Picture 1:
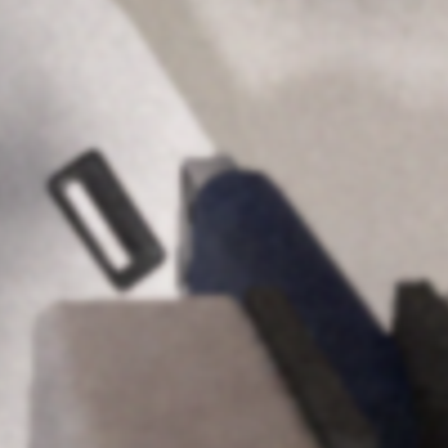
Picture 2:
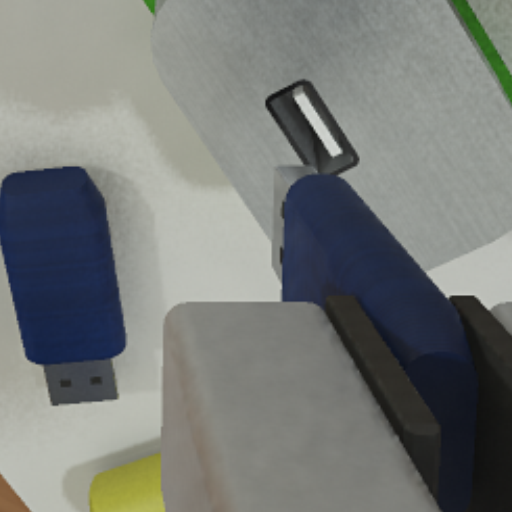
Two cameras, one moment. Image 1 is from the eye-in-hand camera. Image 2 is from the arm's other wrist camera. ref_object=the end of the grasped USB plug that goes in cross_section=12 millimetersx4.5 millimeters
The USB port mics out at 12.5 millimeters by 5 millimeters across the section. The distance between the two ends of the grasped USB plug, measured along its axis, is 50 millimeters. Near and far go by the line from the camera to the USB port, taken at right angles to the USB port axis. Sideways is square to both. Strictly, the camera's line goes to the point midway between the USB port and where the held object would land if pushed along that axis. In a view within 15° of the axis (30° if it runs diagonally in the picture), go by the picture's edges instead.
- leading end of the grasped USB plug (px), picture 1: (202, 221)
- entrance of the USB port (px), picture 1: (107, 221)
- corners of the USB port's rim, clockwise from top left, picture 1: (51, 184), (93, 153), (162, 257), (121, 288)
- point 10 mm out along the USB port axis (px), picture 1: (139, 235)
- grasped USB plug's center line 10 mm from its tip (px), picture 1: (226, 263)
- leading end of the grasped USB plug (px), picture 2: (292, 216)
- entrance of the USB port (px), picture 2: (312, 131)
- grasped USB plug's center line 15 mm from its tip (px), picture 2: (323, 264)
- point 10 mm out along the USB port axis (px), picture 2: (318, 169)
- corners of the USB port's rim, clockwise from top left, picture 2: (269, 101), (304, 83), (355, 160), (319, 178)
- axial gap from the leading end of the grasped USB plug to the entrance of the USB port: 17.6 mm
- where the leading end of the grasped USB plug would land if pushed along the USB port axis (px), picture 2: (284, 144)
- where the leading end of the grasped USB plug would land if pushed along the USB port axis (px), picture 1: (140, 198)
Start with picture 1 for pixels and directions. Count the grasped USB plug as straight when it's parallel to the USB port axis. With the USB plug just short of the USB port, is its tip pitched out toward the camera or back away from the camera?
Back away from the camera
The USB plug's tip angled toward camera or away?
away
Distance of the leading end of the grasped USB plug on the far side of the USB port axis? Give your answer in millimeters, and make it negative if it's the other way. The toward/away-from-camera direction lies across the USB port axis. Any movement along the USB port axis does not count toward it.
2.2
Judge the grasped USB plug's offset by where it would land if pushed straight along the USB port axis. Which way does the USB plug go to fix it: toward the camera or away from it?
Toward the camera, 2.2 mm.
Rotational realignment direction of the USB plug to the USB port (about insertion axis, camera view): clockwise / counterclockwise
counterclockwise
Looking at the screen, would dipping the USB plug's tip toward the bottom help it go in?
Yes
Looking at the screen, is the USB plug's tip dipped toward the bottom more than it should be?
No
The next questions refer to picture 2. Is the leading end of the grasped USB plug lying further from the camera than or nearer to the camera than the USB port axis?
further
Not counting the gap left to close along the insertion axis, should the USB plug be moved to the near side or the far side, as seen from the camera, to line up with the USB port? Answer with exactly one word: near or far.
near
